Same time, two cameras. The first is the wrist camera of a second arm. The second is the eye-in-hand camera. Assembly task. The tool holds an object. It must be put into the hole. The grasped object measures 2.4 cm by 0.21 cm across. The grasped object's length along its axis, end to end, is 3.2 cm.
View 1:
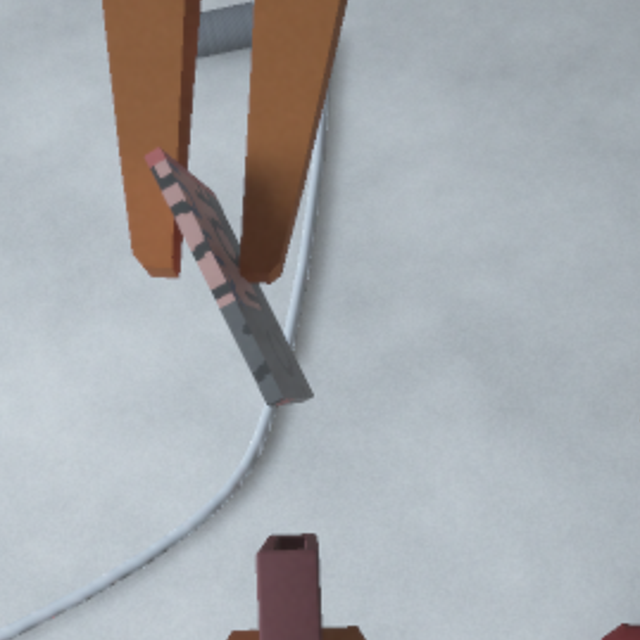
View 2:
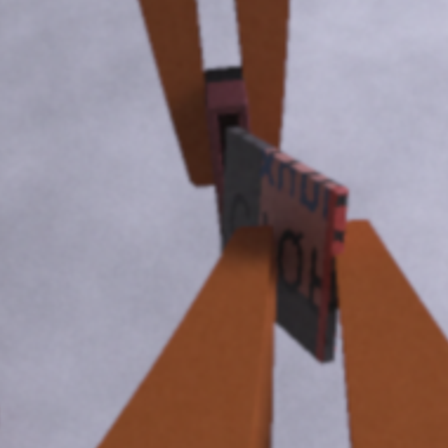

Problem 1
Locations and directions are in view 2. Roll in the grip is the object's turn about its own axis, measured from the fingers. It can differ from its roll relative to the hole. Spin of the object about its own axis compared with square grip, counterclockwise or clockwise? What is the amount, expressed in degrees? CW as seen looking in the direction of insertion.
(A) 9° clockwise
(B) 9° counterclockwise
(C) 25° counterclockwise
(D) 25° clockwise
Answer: A
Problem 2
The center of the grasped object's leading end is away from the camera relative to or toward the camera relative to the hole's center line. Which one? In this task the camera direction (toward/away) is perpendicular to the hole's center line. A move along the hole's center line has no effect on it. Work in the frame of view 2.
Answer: toward
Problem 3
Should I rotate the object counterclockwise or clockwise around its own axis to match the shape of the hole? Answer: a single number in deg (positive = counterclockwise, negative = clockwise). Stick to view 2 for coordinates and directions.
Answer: +10
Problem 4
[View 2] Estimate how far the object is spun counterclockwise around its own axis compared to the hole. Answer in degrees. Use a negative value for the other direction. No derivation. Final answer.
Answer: -10
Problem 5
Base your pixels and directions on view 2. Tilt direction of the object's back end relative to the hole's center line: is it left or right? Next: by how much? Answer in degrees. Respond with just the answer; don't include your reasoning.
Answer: right, 24°
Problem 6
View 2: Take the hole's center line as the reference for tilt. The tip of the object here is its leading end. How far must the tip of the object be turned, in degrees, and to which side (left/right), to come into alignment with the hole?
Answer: 24 degrees, right
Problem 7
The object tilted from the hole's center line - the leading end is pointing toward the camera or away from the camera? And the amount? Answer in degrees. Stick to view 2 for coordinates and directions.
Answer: away, 1°
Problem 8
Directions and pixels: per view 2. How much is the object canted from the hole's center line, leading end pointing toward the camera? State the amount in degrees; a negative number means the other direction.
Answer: -1
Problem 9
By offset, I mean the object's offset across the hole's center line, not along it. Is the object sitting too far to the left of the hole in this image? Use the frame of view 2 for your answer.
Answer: Yes
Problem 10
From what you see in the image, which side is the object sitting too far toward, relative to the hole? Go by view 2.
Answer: The left
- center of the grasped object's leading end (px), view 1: (293, 401)
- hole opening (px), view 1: (290, 541)
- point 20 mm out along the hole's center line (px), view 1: (283, 391)
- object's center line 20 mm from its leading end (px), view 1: (224, 260)
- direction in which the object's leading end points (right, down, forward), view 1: [0.44, 0.90, 0.03]
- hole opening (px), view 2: (234, 181)
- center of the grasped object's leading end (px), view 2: (228, 200)
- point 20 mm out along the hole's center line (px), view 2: (240, 230)
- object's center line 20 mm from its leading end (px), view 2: (290, 245)
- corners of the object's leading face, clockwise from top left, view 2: (226, 128), (238, 127), (230, 269), (218, 271)
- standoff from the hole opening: 18.3 mm
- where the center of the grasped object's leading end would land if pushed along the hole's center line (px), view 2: (224, 157)
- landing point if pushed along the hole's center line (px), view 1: (299, 543)
